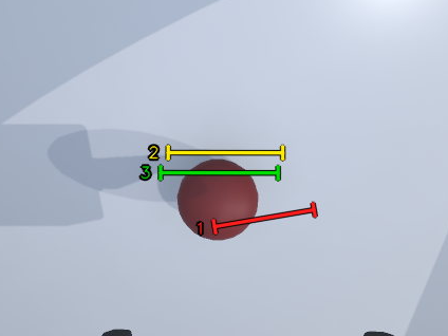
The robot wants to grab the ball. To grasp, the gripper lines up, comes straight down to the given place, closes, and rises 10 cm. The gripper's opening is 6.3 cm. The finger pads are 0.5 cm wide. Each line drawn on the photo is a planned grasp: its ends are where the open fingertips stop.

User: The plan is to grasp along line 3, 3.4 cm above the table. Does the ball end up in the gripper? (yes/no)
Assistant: no
